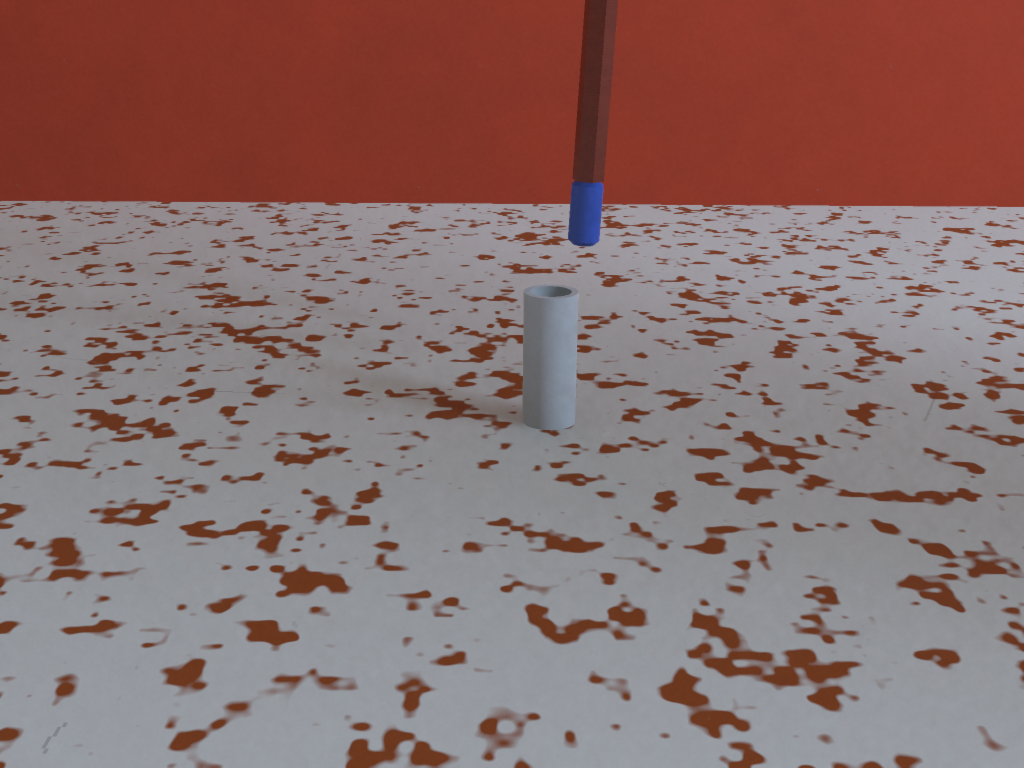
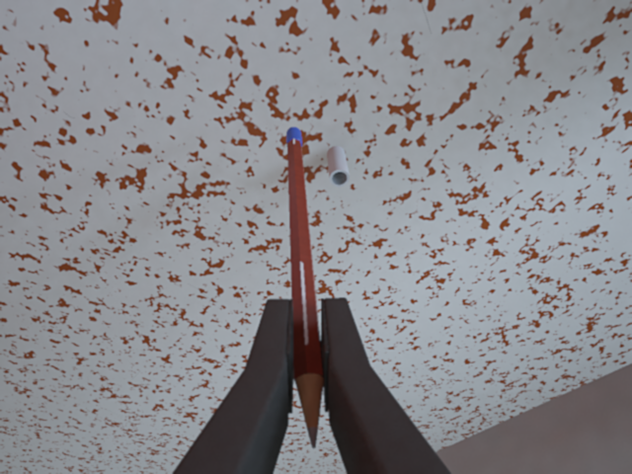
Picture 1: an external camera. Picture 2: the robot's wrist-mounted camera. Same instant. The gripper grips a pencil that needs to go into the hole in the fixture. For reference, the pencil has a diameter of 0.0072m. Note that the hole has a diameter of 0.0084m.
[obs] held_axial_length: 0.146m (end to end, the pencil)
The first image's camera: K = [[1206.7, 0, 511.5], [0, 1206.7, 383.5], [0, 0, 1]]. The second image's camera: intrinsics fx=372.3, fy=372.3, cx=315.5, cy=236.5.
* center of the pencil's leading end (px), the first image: (583, 243)
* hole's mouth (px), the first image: (551, 291)
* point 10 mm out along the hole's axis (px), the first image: (551, 242)
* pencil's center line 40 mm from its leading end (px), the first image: (596, 62)
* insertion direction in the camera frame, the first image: [-0.01, 0.94, 0.33]
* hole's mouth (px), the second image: (339, 178)
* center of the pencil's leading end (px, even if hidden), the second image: (293, 132)
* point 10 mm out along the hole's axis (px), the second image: (341, 188)
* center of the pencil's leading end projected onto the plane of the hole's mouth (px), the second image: (293, 131)
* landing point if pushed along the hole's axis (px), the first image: (583, 251)

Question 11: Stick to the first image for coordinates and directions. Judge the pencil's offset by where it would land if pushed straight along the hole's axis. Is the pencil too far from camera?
Yes

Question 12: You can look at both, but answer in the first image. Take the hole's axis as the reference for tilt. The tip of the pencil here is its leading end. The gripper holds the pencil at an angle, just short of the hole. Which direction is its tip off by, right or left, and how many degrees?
Left, 3 degrees

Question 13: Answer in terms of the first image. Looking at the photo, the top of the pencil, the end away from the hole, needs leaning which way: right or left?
left

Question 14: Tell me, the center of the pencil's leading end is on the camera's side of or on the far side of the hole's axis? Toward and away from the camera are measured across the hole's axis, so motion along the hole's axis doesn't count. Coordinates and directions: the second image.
camera's side

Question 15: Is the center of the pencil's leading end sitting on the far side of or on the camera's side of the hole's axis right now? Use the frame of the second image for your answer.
camera's side
